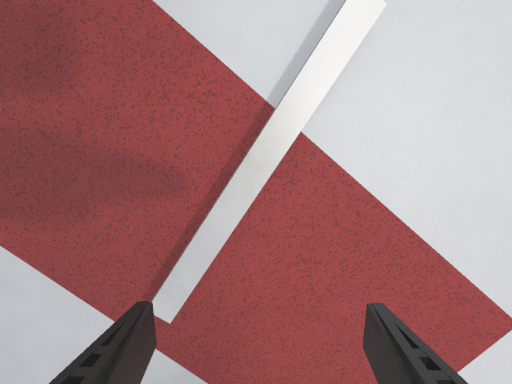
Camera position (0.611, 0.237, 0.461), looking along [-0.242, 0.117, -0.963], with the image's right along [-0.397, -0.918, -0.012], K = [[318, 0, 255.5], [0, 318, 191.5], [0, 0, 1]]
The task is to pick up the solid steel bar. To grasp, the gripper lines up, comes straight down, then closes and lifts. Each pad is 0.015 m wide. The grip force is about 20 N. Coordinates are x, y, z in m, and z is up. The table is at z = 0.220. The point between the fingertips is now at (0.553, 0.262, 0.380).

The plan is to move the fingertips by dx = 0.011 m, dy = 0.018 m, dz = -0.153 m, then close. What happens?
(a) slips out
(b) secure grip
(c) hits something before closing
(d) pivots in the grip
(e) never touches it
d
